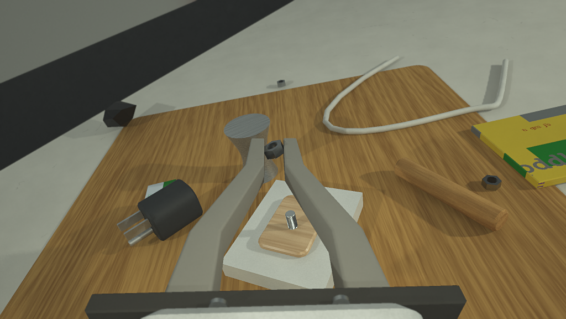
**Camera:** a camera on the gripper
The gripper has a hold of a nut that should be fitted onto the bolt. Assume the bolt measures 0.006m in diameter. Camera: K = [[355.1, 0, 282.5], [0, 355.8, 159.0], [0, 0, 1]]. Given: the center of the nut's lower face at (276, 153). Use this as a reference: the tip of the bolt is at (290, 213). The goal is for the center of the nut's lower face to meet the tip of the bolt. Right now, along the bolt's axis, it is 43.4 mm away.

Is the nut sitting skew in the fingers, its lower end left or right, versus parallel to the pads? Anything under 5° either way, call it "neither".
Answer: right
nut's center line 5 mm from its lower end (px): (272, 145)
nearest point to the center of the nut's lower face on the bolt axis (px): (275, 152)
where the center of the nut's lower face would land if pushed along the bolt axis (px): (290, 214)
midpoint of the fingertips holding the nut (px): (273, 147)
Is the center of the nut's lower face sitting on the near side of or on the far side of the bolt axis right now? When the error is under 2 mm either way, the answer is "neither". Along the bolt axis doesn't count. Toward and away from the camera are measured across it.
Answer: neither
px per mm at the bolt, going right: 1.7
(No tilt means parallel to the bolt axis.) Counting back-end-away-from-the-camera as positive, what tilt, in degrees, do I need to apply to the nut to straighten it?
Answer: -7 degrees
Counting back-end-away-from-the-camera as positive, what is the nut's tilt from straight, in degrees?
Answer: 7 degrees
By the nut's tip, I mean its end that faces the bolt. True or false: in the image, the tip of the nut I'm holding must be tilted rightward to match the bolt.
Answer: False
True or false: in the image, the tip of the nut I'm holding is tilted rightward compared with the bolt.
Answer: True
